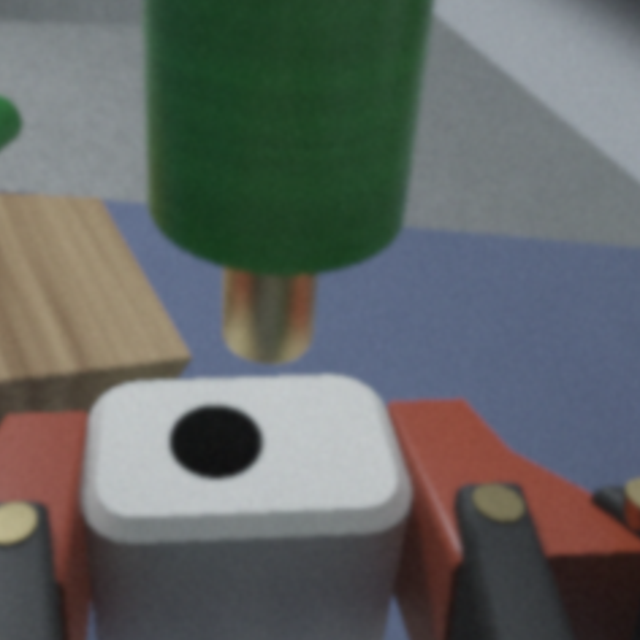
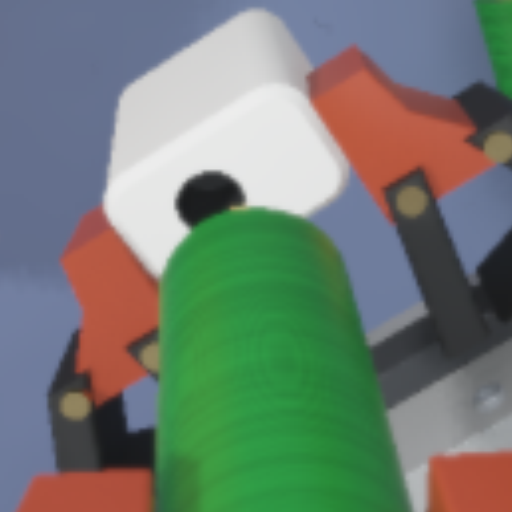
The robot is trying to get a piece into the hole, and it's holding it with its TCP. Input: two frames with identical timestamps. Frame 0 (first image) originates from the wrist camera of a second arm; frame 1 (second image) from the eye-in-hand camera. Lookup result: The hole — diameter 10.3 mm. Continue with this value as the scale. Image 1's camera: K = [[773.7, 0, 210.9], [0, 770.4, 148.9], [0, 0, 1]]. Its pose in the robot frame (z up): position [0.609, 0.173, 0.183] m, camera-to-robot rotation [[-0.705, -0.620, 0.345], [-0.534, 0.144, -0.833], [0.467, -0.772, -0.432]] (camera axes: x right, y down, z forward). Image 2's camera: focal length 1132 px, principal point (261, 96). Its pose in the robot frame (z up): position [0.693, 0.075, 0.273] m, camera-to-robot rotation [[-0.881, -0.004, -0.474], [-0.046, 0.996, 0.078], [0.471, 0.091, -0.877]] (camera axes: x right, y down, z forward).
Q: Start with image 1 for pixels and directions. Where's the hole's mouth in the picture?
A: (216, 439)
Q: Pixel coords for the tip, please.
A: (267, 333)
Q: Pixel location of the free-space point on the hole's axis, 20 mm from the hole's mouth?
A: (218, 299)
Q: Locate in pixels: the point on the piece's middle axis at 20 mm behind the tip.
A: (276, 164)
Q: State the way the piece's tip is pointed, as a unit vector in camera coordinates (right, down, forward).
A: [-0.01, 0.88, 0.47]
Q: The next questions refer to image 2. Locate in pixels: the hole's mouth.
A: (211, 203)
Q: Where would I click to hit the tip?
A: (246, 235)
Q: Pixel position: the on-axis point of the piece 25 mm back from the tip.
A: (259, 330)
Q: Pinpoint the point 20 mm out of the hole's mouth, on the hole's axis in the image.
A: (215, 266)
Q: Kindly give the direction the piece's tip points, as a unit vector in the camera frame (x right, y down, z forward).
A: [-0.07, -0.33, 0.94]
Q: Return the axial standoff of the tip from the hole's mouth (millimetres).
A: 15.7
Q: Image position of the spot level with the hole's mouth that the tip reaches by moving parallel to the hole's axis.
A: (240, 188)
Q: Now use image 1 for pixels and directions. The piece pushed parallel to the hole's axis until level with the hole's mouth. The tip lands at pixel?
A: (261, 441)
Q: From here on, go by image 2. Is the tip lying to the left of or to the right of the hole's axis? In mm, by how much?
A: 4.7 mm right
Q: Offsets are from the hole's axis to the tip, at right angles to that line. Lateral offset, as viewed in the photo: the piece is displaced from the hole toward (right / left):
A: Right
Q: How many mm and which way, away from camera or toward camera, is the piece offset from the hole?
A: 2.0 mm toward the camera.
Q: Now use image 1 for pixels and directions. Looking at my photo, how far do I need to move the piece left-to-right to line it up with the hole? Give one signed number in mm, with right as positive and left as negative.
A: -5.1 mm
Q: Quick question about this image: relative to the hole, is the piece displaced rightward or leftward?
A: It's displaced rightward.
